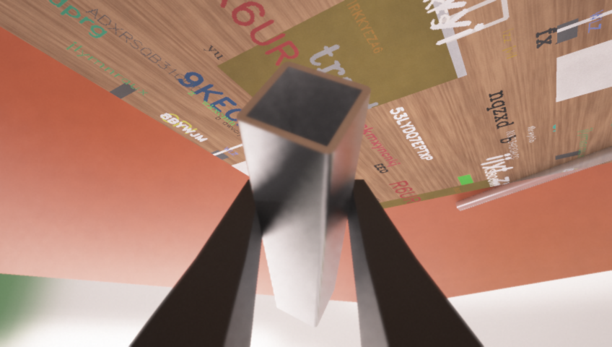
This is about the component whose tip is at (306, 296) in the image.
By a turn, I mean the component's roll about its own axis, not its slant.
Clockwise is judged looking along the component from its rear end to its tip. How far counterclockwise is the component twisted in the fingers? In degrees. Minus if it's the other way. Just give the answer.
-27
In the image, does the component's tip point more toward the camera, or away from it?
away
